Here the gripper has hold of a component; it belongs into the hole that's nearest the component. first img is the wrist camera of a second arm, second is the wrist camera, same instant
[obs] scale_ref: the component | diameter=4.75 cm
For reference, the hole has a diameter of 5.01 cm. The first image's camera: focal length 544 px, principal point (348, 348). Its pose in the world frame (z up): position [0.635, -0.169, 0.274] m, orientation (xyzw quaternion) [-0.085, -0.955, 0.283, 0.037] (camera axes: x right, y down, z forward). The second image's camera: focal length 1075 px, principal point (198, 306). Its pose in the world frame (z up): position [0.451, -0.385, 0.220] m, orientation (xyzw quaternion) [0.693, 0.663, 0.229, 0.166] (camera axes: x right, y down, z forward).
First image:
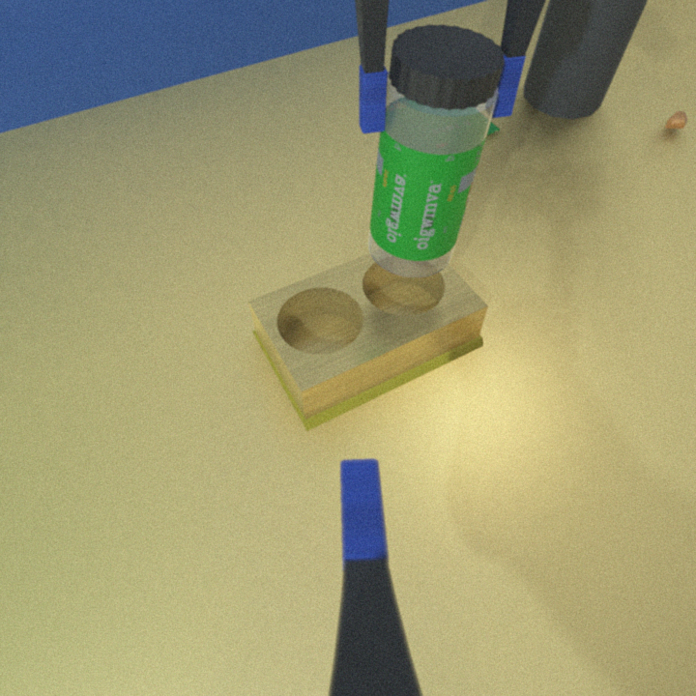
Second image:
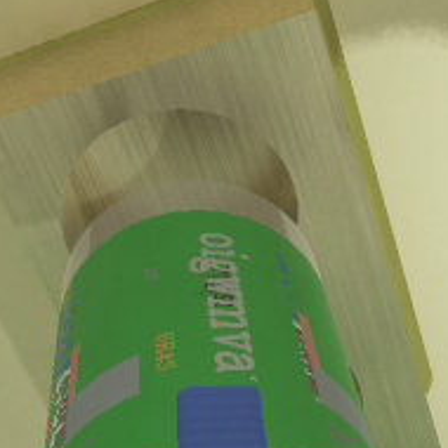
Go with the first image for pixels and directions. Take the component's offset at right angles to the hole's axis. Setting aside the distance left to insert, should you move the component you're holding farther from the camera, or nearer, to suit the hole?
Farther
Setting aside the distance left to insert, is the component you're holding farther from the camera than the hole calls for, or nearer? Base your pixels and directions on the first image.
Nearer
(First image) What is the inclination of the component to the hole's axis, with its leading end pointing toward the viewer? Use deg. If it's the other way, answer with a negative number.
0
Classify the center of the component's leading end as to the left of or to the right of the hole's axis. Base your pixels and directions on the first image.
right
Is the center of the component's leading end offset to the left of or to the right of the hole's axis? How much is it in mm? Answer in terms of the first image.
right, 1.6 mm
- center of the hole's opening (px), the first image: (403, 284)
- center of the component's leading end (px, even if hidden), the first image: (409, 249)
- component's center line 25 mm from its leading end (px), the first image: (416, 214)
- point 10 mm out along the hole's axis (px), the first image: (404, 272)
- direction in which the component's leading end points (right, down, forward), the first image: [-0.05, 0.59, 0.81]
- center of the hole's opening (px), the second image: (179, 219)
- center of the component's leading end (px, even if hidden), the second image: (190, 292)
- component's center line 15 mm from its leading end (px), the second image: (195, 334)
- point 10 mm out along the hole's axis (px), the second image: (180, 243)
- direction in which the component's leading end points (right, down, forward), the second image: [-0.05, -0.50, 0.86]
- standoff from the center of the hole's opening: 29.9 mm
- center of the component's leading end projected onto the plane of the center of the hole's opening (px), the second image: (187, 214)
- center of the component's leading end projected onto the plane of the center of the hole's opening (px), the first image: (405, 285)
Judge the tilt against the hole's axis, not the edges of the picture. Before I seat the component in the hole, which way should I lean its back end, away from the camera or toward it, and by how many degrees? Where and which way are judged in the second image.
Away from the camera, by 3 degrees.
